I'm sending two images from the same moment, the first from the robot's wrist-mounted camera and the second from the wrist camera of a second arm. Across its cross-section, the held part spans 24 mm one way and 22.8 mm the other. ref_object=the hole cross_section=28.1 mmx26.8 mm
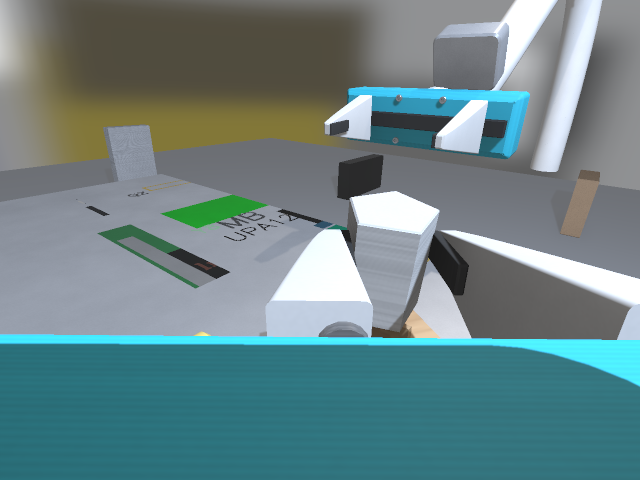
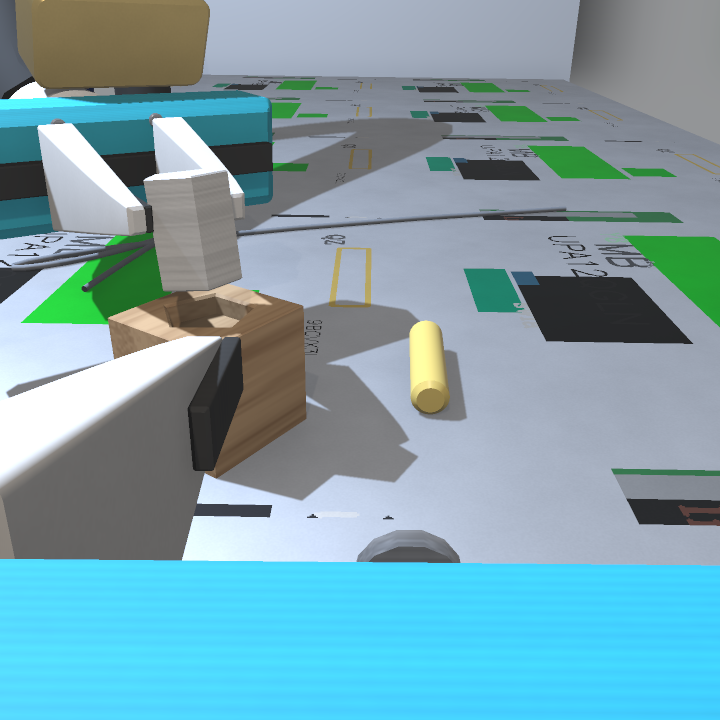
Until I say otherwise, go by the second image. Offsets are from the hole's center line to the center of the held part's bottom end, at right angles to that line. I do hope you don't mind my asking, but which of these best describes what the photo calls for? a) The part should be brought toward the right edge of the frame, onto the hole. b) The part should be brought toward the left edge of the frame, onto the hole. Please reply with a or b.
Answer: a
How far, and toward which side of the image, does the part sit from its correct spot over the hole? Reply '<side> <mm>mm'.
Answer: left 1.2mm
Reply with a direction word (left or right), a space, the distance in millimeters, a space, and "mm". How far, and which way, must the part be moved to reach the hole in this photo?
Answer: right 1.2 mm
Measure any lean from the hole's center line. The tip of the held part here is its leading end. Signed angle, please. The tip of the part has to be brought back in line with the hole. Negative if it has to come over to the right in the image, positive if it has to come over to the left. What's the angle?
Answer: 4°
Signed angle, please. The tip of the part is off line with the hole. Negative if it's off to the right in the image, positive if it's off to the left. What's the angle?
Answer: -4°
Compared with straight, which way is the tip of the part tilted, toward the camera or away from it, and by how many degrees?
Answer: Toward the camera, 8°
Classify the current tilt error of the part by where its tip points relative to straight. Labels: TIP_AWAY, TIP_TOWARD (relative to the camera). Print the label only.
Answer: TIP_TOWARD
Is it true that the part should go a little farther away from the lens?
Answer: Yes
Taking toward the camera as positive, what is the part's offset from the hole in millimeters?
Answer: 2.7 mm
